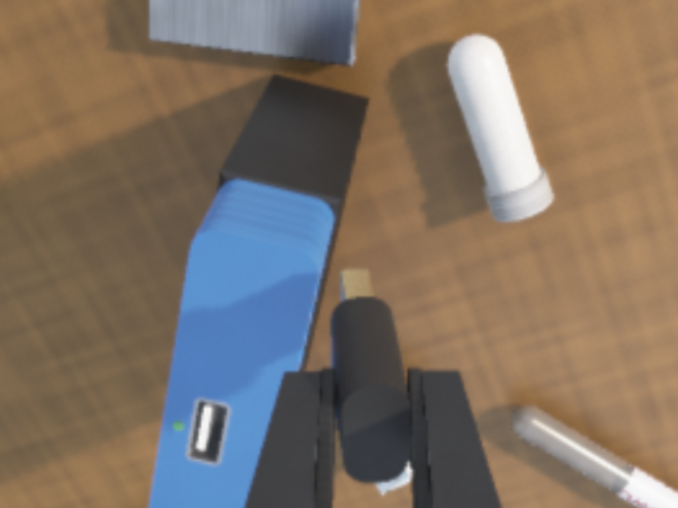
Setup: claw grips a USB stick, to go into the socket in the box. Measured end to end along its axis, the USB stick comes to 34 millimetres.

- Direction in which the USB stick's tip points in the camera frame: [-0.11, -0.57, 0.81]
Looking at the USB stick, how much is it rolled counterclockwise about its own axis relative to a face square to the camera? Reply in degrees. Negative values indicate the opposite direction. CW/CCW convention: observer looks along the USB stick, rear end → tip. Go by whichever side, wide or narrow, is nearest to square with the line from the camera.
-6.7
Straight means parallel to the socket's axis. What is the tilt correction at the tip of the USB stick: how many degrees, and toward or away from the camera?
1.7° away from the camera
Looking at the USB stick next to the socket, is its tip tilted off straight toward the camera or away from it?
Its tip is tilted off toward the camera.
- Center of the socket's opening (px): (208, 432)
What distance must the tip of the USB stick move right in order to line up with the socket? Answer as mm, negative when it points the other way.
-17
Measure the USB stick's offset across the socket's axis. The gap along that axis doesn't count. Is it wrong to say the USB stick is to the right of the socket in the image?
No
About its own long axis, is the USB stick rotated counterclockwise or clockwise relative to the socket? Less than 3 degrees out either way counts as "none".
Counterclockwise
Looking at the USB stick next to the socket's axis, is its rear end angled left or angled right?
Right
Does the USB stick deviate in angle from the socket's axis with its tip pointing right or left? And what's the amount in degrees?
Left, 11.3 degrees
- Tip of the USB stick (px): (355, 300)
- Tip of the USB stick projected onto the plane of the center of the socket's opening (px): (357, 288)
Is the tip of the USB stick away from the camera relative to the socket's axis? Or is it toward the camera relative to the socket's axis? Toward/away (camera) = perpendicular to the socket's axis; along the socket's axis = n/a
Toward
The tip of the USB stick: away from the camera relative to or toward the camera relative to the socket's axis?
Toward
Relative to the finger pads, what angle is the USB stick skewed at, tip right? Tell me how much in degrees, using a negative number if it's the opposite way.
-5.3
